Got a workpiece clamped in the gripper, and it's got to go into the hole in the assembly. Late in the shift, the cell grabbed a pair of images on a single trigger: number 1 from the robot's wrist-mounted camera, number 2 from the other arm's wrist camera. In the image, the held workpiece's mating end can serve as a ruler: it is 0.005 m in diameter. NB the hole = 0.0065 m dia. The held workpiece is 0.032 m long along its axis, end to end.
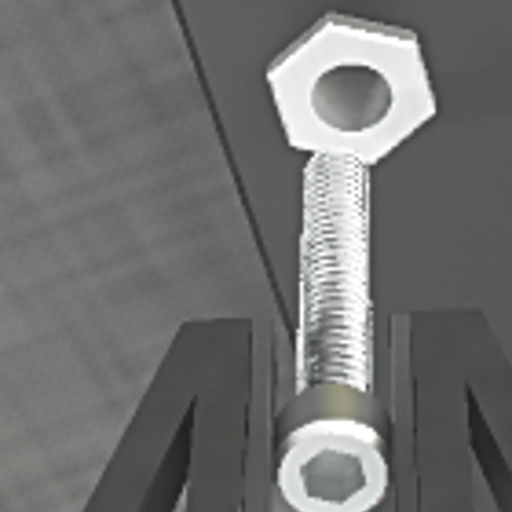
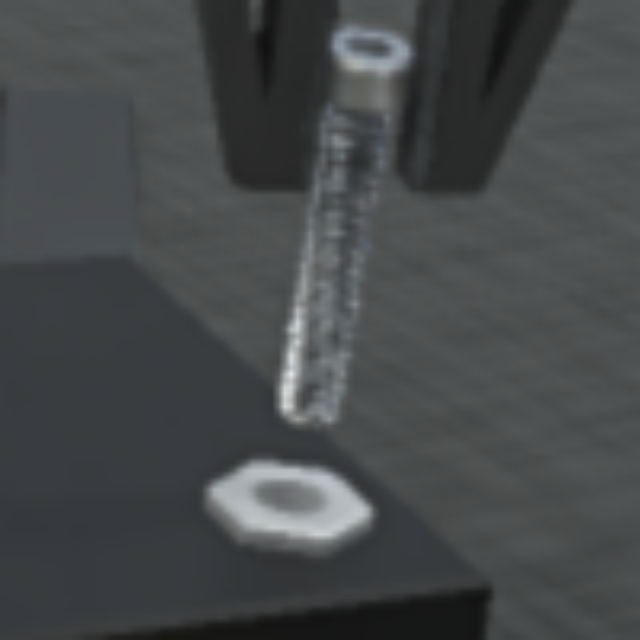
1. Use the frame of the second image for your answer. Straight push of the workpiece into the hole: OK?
Not yet. Tilt the workpiece's tail end 2.9° farther from the camera, pivoting on its tip. Shift the workpiece 0.5 mm left and 2.3 mm closer to the camera. Then guide it straight in.
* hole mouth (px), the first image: (351, 97)
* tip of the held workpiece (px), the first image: (336, 172)
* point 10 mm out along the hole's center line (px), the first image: (351, 178)
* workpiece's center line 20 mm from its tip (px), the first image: (334, 345)
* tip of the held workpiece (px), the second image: (308, 413)
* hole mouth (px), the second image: (290, 496)
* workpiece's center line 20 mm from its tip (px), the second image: (344, 191)
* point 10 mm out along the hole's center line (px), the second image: (306, 386)
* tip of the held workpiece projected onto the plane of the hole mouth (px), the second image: (298, 485)
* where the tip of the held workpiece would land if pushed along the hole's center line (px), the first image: (337, 119)
